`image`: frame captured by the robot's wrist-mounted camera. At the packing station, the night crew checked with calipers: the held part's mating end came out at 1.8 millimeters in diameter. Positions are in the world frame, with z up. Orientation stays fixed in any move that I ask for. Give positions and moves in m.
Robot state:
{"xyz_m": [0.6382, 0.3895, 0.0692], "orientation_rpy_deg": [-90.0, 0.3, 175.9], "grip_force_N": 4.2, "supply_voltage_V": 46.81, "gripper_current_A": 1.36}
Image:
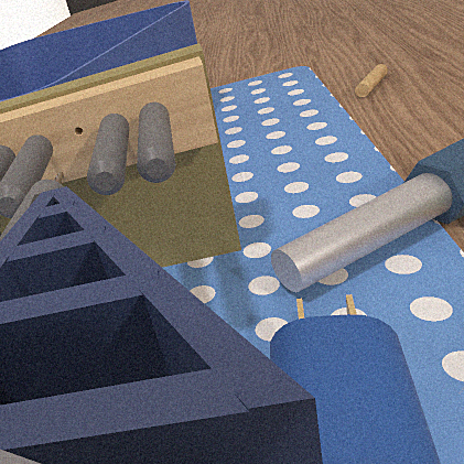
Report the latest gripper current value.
1.36 A

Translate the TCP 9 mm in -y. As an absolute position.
[0.6382, 0.3805, 0.0692]
